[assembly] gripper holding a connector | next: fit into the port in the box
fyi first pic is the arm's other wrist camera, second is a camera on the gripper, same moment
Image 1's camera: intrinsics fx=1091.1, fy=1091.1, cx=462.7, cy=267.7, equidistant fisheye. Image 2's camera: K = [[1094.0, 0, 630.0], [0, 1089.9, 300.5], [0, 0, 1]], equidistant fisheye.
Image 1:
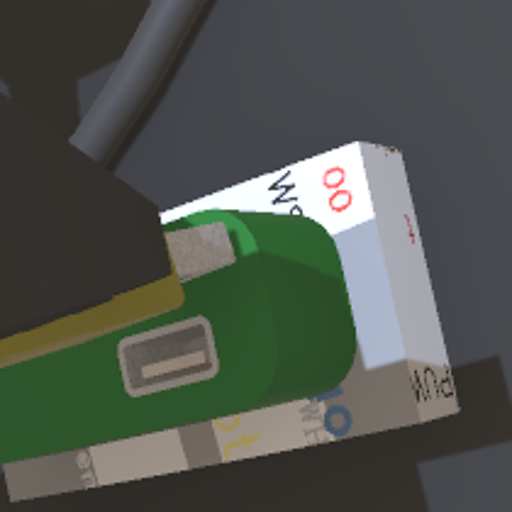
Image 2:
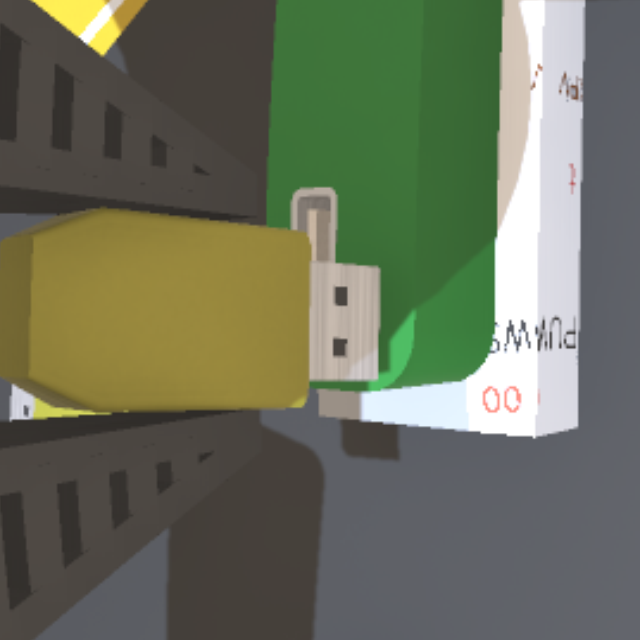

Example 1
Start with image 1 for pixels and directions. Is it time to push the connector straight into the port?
No. Tilt the connector's rear end 8.7° toward the top of the picture, pivoting on its leading end. Roll it 2.1° clockwise, as seen from its rear end. Shift the connector 10.9 mm toward the bottom of the picture and 6.0 mm away from the viewer. Then push it straight in.
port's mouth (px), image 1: (166, 357)
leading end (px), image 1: (191, 257)
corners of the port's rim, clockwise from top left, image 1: (122, 346), (203, 323), (213, 368), (131, 390)
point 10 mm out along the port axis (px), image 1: (105, 364)
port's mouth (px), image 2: (312, 251)
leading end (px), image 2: (366, 323)
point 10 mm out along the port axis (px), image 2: (251, 248)
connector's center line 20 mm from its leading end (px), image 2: (213, 316)
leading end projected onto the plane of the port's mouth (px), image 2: (377, 323)
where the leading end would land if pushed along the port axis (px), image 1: (202, 257)

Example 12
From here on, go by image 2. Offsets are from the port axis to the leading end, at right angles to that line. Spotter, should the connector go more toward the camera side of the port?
No

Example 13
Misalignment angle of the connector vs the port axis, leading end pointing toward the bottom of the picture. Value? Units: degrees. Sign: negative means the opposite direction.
2.8
